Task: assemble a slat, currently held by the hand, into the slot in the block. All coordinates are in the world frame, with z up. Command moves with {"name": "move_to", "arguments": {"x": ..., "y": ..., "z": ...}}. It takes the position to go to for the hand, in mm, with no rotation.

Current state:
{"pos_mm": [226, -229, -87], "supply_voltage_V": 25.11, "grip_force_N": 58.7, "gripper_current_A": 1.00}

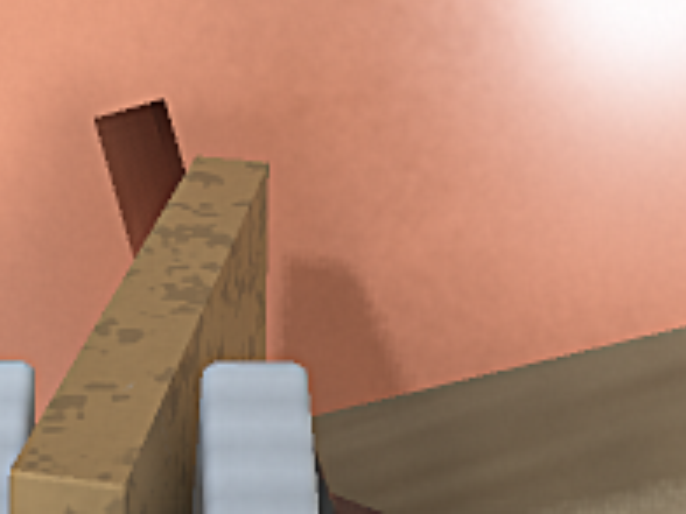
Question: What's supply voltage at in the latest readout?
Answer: 25.11 V
